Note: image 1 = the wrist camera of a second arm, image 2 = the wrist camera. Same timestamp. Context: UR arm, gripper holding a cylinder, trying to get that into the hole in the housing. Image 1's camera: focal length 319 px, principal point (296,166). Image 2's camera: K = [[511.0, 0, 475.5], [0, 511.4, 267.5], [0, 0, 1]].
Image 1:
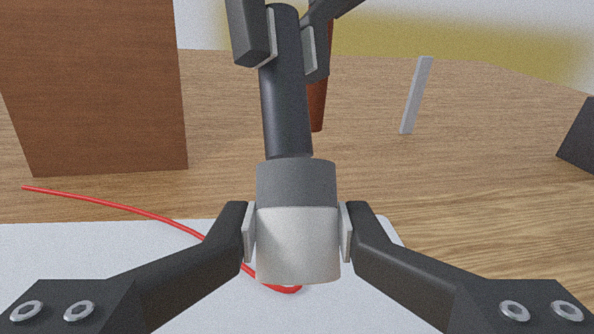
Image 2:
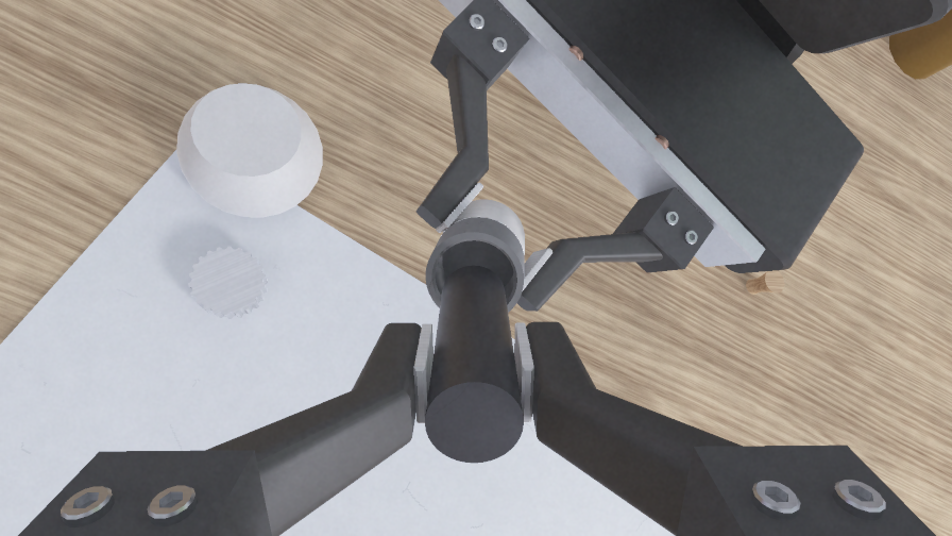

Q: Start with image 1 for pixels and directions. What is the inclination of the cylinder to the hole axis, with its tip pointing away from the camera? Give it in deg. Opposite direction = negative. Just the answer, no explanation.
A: 4

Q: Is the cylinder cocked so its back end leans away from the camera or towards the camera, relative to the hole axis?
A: Towards

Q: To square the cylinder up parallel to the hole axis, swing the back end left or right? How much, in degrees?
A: Right, 4 degrees

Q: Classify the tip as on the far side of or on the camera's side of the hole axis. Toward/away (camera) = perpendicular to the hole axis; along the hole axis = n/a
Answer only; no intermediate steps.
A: Far side

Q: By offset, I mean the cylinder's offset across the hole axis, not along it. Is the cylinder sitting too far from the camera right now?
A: Yes
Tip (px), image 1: (289,157)
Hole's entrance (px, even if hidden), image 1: (295,166)
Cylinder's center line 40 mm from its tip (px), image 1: (277,36)
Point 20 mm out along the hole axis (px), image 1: (294,103)
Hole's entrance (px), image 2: (474,279)
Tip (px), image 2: (473,294)
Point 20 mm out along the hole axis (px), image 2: (464,317)
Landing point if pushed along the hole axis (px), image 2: (474,289)
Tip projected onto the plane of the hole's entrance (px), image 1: (289,167)
